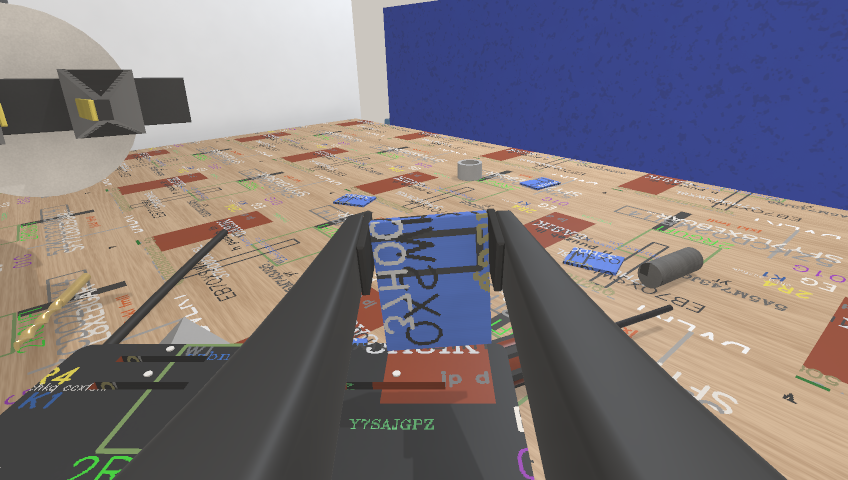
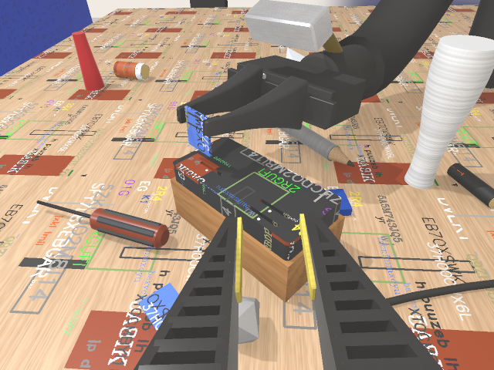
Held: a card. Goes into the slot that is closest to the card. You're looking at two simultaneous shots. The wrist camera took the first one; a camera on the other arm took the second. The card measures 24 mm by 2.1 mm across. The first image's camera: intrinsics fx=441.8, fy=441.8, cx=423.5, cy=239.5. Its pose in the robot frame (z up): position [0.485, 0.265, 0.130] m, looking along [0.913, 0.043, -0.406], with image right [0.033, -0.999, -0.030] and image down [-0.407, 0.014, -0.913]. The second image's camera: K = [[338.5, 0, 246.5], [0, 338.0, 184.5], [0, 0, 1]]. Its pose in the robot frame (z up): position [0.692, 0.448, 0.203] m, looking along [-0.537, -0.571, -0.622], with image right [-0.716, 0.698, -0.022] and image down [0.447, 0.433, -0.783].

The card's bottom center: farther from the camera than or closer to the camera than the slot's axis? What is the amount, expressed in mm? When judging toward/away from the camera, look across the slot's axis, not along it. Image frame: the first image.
closer, 0.6 mm

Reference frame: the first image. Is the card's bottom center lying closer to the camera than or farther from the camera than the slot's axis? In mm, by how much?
closer, 0.6 mm

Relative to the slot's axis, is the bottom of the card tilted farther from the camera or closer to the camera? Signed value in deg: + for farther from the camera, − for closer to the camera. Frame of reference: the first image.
0

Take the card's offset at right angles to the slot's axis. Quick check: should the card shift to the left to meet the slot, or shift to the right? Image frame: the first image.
It should shift to the left.

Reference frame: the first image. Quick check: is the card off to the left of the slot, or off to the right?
It's off to the right.

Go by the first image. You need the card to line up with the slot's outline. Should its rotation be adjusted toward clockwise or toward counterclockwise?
It should be adjusted toward clockwise.

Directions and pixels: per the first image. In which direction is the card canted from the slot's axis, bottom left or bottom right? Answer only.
right

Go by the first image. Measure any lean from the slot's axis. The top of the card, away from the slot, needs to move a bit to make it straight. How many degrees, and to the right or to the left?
3° to the right
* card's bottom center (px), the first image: [439, 345]
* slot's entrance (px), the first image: [395, 385]
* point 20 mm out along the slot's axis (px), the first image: [390, 316]
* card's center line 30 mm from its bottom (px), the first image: [428, 225]
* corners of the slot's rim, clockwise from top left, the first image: [346, 382], [445, 382], [445, 389], [344, 389]
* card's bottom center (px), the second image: [200, 149]
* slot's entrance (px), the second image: [211, 168]
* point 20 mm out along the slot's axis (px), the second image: [208, 145]
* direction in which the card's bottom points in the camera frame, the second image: [-0.02, 0.76, 0.65]
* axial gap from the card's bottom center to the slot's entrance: 11.8 mm
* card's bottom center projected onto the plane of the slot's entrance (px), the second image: [201, 162]
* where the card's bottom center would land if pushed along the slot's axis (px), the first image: [440, 384]
